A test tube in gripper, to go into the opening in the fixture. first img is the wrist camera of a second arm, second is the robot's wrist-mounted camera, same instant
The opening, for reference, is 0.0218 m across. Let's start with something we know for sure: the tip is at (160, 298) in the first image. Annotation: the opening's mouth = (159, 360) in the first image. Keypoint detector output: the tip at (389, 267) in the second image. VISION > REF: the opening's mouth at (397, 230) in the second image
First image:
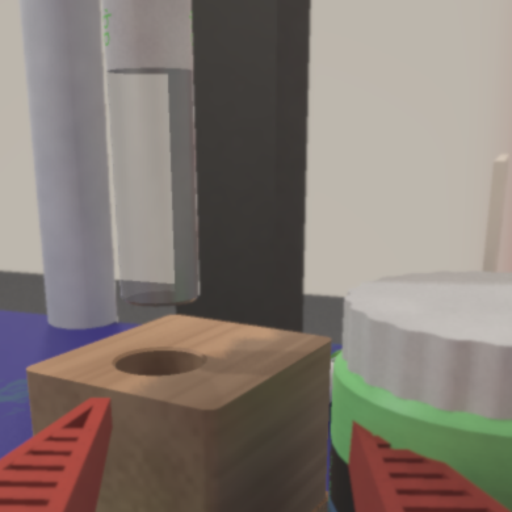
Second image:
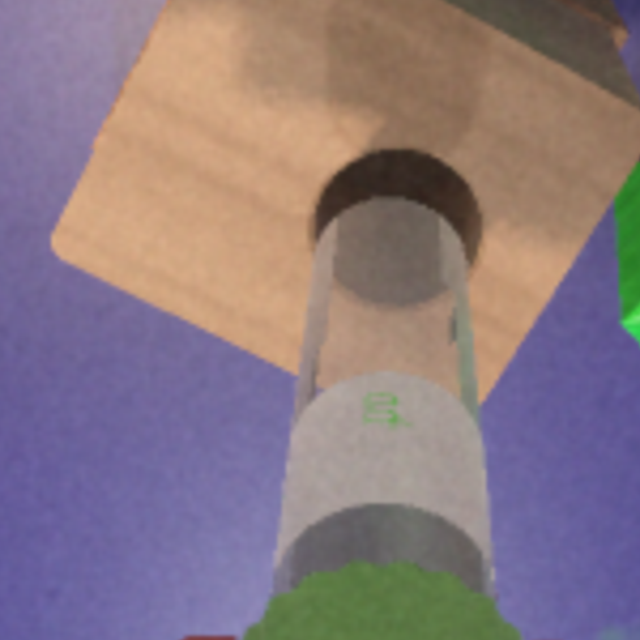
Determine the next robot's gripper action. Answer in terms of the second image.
It's lined up and straight, so slide it straight in.
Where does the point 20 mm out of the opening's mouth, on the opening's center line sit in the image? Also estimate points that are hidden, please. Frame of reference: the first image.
(156, 279)
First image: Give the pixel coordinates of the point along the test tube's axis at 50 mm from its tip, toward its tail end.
(150, 73)
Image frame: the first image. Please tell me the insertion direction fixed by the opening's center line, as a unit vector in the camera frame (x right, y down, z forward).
[0.01, 0.95, 0.32]
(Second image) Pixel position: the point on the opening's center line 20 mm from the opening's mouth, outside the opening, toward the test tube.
(397, 287)
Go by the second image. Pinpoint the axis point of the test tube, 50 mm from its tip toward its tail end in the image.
(386, 458)
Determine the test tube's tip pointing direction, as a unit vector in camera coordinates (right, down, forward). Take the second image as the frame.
[0.00, -0.51, 0.86]
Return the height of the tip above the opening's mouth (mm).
15.2 mm
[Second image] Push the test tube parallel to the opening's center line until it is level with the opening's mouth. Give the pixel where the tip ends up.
(390, 225)
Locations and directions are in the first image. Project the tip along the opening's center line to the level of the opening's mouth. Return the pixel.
(163, 359)
